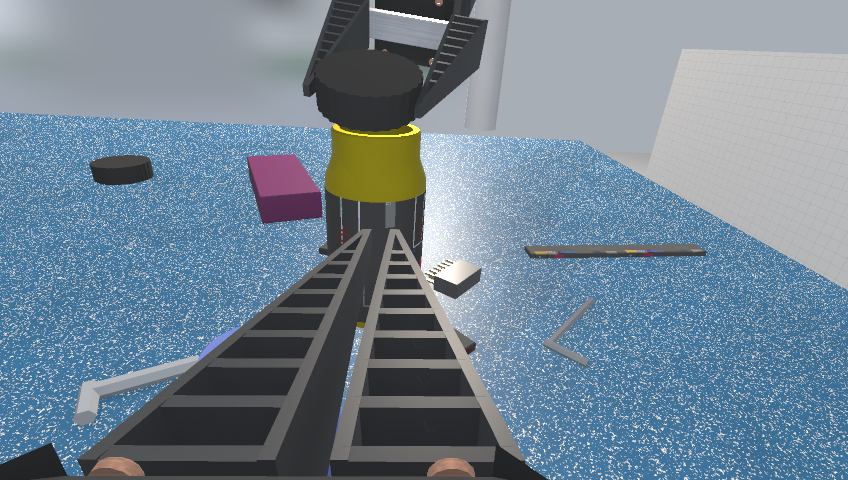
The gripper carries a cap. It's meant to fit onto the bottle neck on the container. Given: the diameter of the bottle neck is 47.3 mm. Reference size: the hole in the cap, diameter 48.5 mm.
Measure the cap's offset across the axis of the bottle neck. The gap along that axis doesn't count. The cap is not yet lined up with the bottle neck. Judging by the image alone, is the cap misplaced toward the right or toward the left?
Toward the left
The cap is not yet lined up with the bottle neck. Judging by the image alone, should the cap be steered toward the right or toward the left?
Toward the right
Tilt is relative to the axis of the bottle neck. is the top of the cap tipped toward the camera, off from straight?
yes
